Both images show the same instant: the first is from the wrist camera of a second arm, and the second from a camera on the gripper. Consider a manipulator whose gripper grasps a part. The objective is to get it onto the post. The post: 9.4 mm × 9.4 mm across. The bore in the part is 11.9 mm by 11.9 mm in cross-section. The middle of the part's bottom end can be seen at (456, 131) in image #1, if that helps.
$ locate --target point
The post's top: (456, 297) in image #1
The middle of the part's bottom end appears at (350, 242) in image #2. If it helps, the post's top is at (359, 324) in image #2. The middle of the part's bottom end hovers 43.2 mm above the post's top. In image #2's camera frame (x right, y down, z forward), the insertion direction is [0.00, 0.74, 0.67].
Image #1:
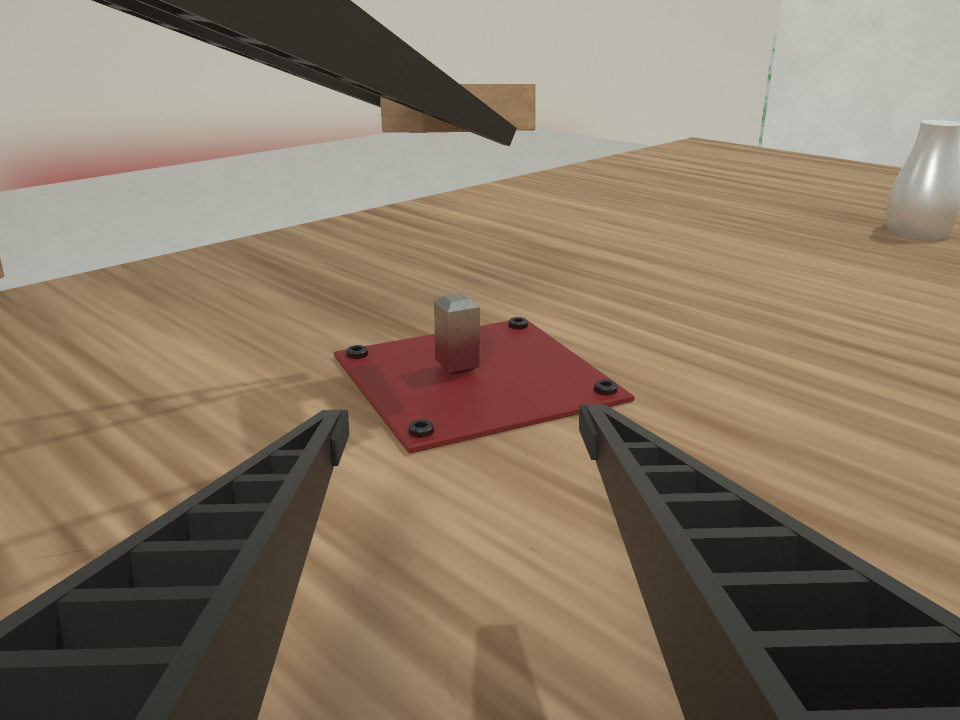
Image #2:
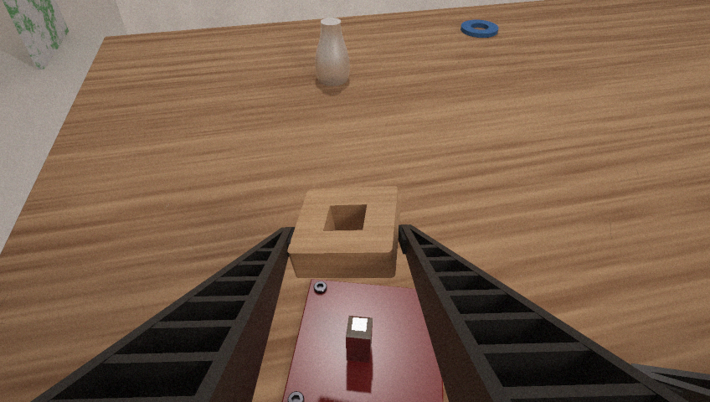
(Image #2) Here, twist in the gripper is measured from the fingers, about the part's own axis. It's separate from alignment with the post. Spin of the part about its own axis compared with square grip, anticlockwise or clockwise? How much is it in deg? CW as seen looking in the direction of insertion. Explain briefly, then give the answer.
Across its lower end, its midline runs from (305, 243) to (398, 242)
Square in the fingers, that would run from (304, 248) to (397, 236)
So it's rolled about 9° clockwise
So: 9° clockwise
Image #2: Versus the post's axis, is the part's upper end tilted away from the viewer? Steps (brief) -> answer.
Lower end at (350, 242)
10 mm back along its center line: (346, 219)
If it were straight, that would be at (350, 220)
The difference has a component of 1.5 px away from the viewer
At about 2.3 px/mm, that's 1.5 / 2.3 = 0.7 mm
Its upper end leans asin(0.7 / 10) = 4° that way, so its lower end points toward the viewer
So: Yes
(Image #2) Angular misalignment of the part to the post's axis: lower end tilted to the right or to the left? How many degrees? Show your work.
Lower end at (350, 242)
10 mm back along its center line: (346, 219)
If it were straight, that would be at (350, 220)
The difference has a component of 4.6 px to the left
At about 3.28 px/mm, that's 4.6 / 3.28 = 1.4 mm
Its upper end leans asin(1.4 / 10) = 8° that way, so its lower end points to the right
So: 8° right
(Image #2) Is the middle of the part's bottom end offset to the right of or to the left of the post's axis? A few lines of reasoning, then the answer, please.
Lower end at (350, 242), post at (359, 324)
Gap along the axis ≈ 43.2 mm
Pushed straight on, it lands at (351, 319)
Its miss has a component of 7.8 px to the left
Scale that way ≈ 2.61 px/mm
Offset = 7.8 / 2.61 = 3.0 mm
So: Left
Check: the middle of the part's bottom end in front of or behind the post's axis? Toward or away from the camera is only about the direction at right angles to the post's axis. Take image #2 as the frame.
Behind
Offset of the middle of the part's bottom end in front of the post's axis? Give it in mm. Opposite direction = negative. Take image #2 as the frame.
-2.1
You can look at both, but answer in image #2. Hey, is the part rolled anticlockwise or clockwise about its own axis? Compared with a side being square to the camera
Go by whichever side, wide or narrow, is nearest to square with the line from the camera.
Clockwise
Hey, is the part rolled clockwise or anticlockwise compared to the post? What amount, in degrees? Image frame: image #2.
0°
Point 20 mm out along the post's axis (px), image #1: (455, 224)
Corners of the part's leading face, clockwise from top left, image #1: (380, 132), (485, 130), (537, 130), (422, 132)
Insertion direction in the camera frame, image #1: [0.00, 0.91, 0.42]
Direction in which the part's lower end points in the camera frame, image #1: [0.02, 0.96, 0.27]
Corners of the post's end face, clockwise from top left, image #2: (353, 317), (367, 318), (365, 331), (351, 329)
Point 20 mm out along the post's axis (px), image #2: (359, 292)
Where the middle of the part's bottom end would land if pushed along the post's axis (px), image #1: (457, 292)
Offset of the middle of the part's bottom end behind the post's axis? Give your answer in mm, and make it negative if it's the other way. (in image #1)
3.6
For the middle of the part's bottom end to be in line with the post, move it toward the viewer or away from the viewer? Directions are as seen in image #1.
Toward
